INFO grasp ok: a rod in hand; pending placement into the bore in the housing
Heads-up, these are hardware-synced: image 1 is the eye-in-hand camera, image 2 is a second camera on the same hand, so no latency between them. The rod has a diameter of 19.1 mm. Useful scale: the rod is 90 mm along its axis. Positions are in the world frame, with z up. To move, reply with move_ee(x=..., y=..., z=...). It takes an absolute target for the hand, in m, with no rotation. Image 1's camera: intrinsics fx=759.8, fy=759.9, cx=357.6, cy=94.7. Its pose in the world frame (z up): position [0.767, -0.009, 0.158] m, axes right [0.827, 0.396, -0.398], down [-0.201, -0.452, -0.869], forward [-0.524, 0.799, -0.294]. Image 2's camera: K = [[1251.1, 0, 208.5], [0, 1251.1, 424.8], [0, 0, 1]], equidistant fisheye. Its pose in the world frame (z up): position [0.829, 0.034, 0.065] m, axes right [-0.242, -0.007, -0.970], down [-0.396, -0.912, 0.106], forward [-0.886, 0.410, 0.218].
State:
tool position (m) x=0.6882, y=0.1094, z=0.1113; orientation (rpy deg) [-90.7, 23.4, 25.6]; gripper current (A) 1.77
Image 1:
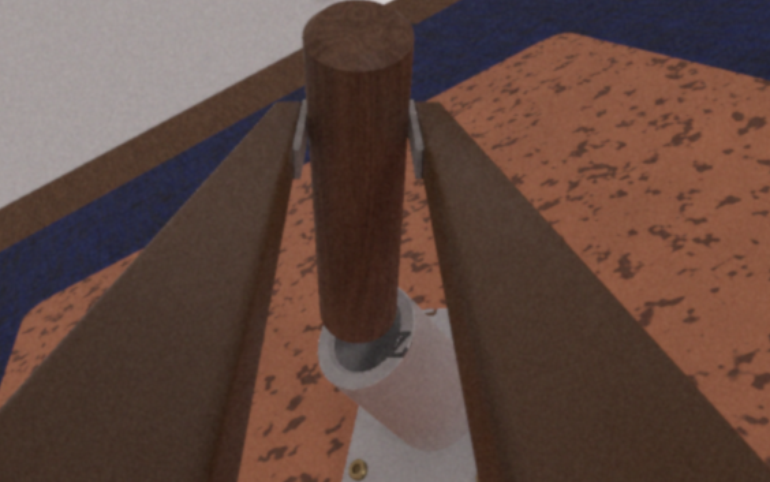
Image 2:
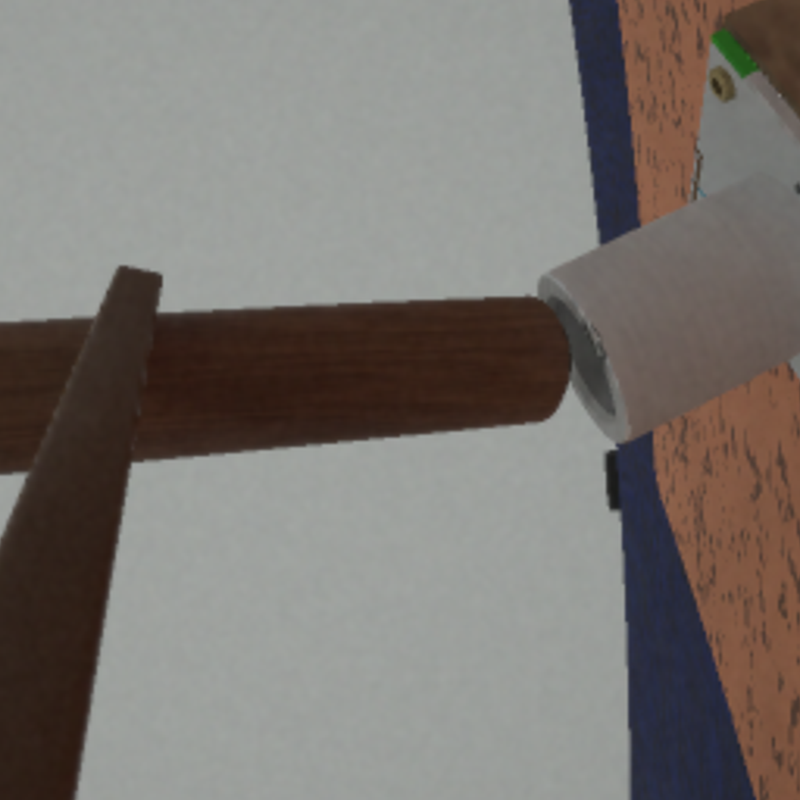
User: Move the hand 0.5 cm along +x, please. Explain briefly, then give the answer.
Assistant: Now at x=0.6882, y=0.1094, z=0.1113
Move by x=0.0050, y=0.0000, z=0.0000
x: 0.6882 + 0.0050 = 0.6932
y: 0.1094 + 0.0000 = 0.1094
z: 0.1113 + 0.0000 = 0.1113
So: move_ee(x=0.6932, y=0.1094, z=0.1113)

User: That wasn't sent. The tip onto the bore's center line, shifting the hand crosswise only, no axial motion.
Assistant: move_ee(x=0.6876, y=0.1068, z=0.1103)
